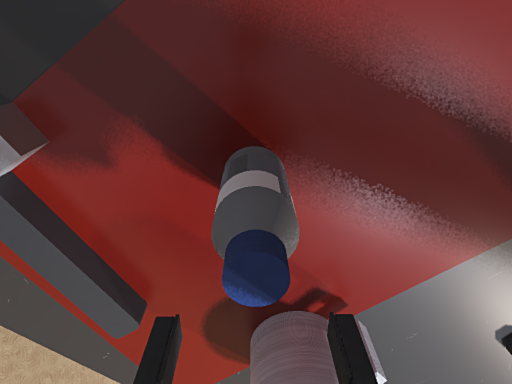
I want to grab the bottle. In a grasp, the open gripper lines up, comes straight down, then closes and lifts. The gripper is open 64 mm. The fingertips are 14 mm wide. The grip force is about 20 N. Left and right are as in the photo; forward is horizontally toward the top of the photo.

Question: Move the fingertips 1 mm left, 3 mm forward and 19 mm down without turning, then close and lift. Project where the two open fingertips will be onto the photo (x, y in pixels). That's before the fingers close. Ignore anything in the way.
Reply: [186, 290] and [318, 288]

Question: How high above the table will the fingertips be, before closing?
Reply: 95 mm

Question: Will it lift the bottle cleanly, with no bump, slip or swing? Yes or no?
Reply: No

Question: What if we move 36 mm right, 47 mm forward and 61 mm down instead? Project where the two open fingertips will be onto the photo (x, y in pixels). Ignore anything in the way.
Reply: [260, 172] and [377, 171]
